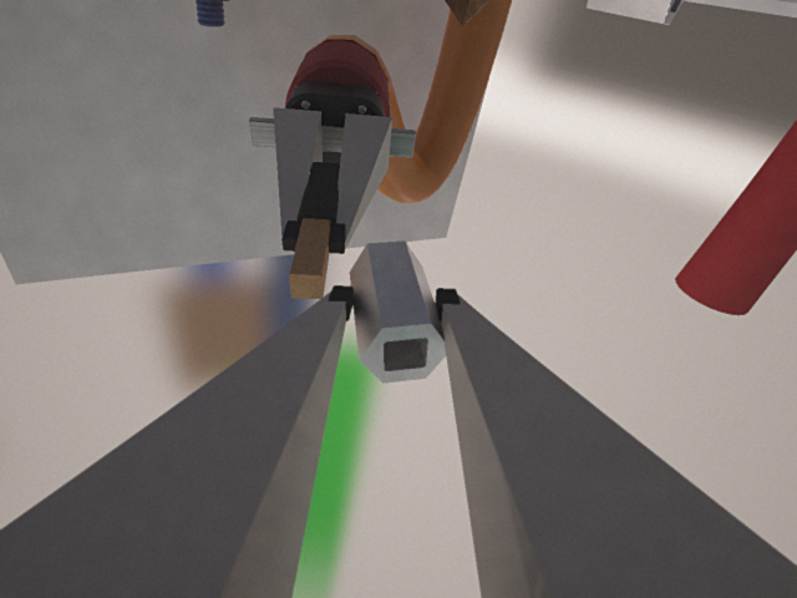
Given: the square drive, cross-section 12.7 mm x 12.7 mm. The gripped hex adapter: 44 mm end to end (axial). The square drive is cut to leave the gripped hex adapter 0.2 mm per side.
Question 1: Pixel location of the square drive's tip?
[306, 287]

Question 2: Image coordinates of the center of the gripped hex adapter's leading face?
[386, 268]

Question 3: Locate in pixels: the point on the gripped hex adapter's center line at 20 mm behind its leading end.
[393, 303]

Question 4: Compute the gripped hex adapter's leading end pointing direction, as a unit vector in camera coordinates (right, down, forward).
[-0.15, -0.64, 0.75]

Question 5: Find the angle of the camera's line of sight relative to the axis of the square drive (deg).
43 degrees

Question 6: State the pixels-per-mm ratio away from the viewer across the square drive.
1.9

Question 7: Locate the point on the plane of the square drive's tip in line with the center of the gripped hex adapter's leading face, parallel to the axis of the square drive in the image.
[386, 265]

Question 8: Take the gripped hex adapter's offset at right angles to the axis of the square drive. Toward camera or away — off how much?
15 mm toward the camera.

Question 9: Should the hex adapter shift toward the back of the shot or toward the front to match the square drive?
Toward the back

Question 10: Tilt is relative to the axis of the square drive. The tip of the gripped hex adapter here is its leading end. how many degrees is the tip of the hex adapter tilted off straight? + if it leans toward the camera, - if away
-5°

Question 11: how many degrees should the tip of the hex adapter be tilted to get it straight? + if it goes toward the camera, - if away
+5°

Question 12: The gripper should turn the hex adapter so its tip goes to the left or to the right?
So the tip goes to the right.
